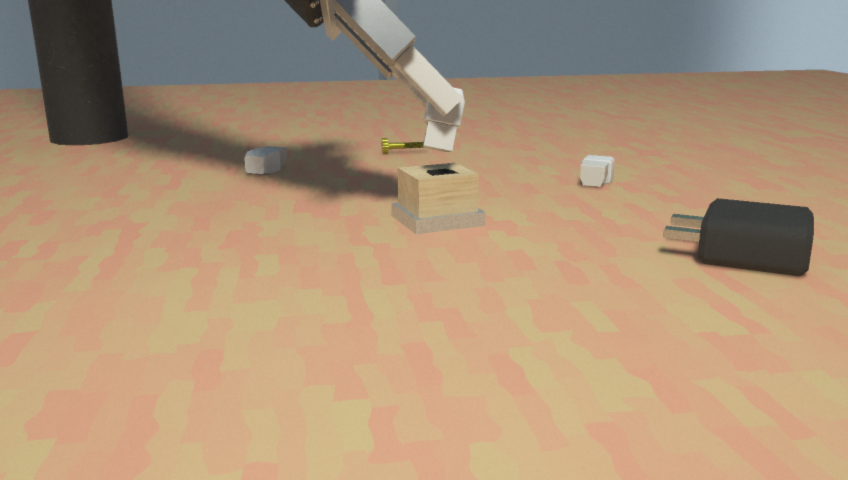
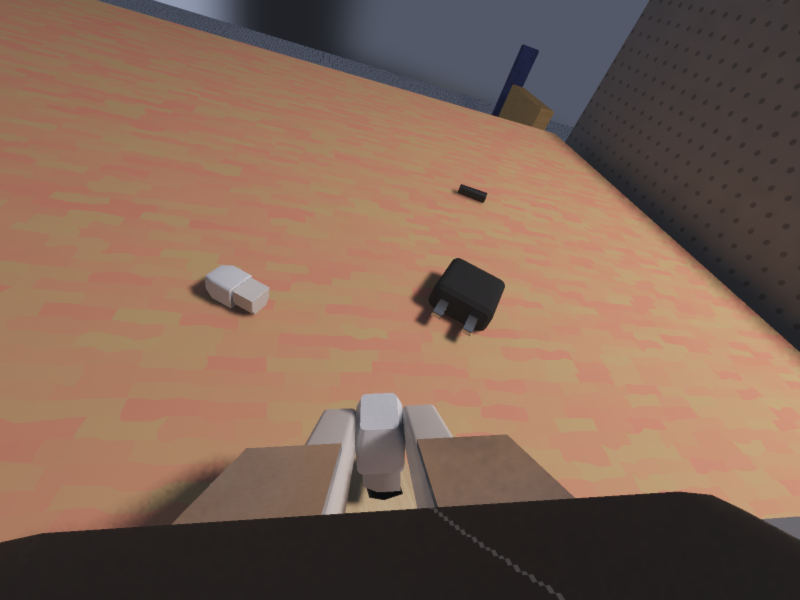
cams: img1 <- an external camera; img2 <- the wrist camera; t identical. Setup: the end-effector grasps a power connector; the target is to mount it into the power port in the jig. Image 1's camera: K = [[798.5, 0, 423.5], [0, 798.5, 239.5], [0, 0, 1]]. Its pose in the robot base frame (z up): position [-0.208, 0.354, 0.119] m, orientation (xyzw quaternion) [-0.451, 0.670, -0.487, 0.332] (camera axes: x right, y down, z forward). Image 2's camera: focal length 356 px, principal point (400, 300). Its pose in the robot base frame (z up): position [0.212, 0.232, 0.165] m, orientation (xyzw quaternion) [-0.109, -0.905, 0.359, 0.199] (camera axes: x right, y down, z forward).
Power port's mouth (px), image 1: (441, 171)
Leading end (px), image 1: (436, 149)
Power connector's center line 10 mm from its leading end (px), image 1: (440, 130)
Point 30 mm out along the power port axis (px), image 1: (441, 113)
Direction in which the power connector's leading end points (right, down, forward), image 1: [-0.19, 0.98, 0.03]
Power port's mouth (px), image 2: (381, 478)
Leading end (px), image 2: (381, 471)
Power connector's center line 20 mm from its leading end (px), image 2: (380, 435)
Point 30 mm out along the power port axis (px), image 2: (403, 444)
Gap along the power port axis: 11.3 mm
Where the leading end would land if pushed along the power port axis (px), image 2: (373, 483)
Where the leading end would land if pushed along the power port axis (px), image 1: (436, 170)
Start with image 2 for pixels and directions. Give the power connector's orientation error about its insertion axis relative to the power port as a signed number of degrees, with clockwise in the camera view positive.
19°
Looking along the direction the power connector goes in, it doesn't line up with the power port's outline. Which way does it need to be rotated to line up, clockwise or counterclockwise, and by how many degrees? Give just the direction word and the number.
counterclockwise 19
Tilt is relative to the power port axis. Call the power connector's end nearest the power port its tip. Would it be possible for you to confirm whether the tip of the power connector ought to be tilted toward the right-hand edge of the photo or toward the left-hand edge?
It ought to be tilted toward the left-hand edge.
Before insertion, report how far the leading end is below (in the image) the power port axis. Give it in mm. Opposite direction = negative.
2.1
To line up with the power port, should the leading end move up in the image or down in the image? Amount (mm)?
2.1 mm up
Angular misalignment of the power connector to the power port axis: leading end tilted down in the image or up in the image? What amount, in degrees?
11° down
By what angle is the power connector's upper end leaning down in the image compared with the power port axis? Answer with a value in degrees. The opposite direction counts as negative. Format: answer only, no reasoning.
-11
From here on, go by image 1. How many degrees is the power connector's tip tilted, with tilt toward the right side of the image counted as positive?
-11°
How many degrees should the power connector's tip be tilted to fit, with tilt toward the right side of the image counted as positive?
11°
